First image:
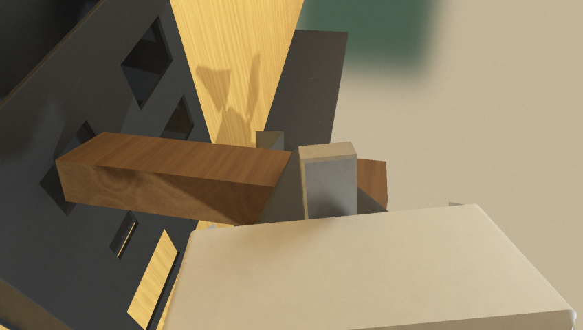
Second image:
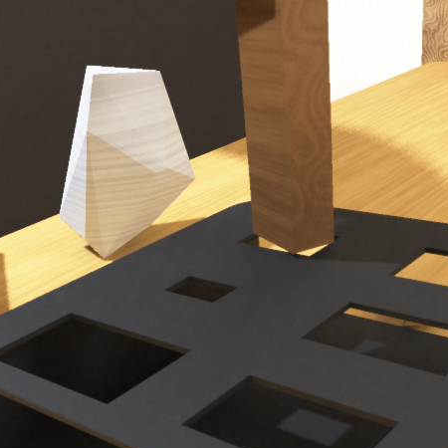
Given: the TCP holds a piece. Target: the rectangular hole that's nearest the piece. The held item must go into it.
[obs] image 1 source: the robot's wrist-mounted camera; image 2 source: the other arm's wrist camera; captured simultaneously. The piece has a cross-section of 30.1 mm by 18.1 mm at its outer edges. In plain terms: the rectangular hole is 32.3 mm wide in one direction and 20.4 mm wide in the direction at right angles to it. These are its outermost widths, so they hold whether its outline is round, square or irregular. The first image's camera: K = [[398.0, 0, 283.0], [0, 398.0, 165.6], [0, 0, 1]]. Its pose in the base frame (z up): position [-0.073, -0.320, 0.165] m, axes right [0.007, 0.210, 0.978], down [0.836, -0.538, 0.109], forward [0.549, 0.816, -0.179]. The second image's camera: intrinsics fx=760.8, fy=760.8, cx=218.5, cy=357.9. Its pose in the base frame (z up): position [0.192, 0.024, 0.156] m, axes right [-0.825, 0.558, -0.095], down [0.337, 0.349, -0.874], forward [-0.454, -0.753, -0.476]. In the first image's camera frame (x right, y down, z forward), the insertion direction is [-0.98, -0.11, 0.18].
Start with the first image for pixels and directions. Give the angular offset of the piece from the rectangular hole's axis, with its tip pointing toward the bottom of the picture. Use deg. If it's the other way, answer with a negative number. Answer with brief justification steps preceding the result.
Tip at (85, 164)
50 mm back along its center line: (197, 178)
If it were straight, that would be at (197, 178)
The difference has a component of 0.0 px toward the bottom of the picture
At about 2.51 px/mm, that's 0.0 / 2.51 = 0.0 mm
Its tail end leans asin(0.0 / 50) = 0° that way
=> 0
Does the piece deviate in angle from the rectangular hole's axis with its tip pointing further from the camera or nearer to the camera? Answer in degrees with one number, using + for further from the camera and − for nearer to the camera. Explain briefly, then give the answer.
If it were straight, the piece would be seen about 53° from end-on
It's seen about 53° from end-on
Its tail end leans 53 - 53 = 0°
=> 0
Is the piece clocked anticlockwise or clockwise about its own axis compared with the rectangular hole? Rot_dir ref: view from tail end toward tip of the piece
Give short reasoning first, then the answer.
Across its tip, its midline runs from (81, 144) to (89, 183)
Matched to the rectangular hole, that would run from (75, 150) to (94, 178)
So it's rolled about 24° clockwise
=> Clockwise
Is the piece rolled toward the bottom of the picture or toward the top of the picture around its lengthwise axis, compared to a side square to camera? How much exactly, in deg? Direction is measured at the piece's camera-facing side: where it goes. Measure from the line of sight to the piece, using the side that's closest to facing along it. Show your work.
Across its tip, its midline runs from (81, 144) to (89, 183)
Square to the camera, that would run from (88, 143) to (82, 186)
So it's rolled about 30° toward the bottom of the picture
=> Down, 30°
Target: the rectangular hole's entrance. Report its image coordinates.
(77, 167)
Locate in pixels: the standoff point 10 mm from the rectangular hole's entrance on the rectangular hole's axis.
(98, 170)
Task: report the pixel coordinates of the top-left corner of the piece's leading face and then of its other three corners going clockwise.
(55, 160), (103, 131), (110, 168), (65, 201)
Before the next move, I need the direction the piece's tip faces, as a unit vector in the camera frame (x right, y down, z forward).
[-0.98, -0.11, 0.18]
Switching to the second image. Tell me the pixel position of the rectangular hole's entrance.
(288, 239)
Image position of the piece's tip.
(292, 237)
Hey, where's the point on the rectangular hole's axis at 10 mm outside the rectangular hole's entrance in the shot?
(287, 215)
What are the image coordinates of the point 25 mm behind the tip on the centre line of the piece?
(289, 174)
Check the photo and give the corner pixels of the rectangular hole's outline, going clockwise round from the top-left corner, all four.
(240, 241), (270, 225), (337, 237), (308, 254)
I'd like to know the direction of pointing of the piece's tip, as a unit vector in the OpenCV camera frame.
[0.10, 0.87, 0.48]
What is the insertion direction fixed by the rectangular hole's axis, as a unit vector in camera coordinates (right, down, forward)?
[0.10, 0.87, 0.48]
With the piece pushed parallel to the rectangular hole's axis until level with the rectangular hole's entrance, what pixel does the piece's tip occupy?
(292, 241)
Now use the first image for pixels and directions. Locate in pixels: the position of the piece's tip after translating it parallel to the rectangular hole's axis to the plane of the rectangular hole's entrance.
(82, 164)
